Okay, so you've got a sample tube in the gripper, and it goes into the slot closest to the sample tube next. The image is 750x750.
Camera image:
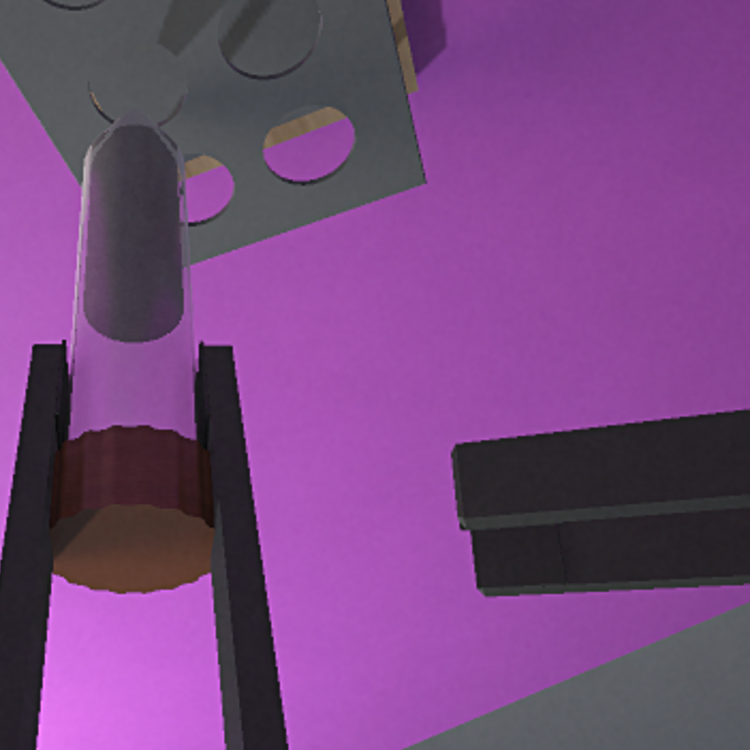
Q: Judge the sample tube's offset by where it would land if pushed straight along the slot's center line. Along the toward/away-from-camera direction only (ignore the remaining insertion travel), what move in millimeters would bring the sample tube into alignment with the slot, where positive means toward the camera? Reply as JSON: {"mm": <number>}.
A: {"mm": 3.6}

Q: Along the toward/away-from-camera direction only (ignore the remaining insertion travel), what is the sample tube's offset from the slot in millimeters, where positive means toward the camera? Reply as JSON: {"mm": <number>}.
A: {"mm": -3.6}

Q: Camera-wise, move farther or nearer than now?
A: Nearer
